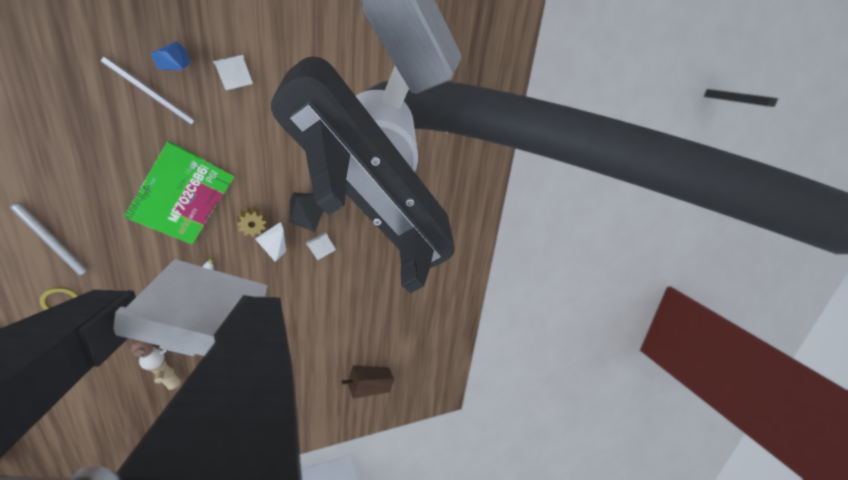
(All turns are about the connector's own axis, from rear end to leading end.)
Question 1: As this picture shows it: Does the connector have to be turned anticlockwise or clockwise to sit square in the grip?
Anticlockwise

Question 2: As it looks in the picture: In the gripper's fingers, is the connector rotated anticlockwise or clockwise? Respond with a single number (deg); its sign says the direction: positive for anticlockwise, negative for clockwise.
-19
